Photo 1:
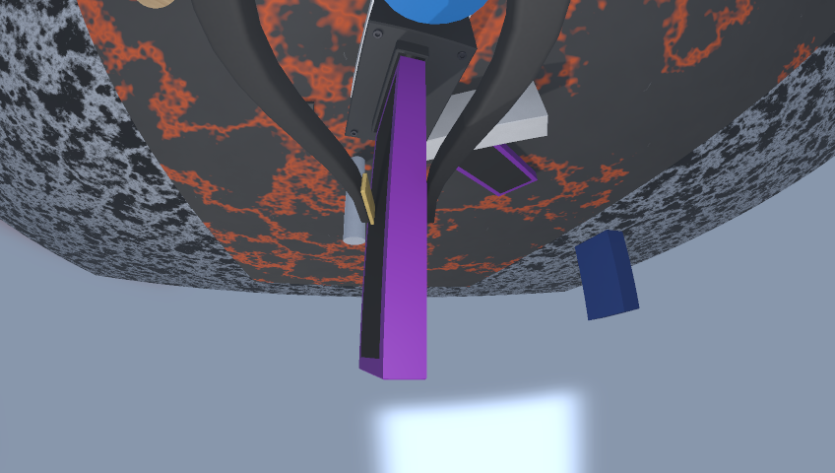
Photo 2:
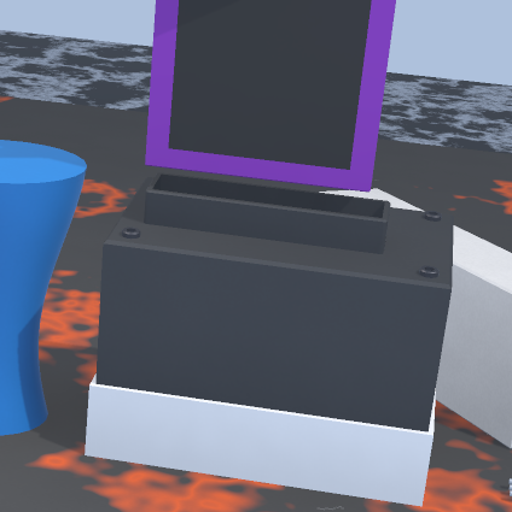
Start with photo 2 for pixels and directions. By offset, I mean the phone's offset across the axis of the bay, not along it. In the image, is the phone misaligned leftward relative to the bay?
Yes
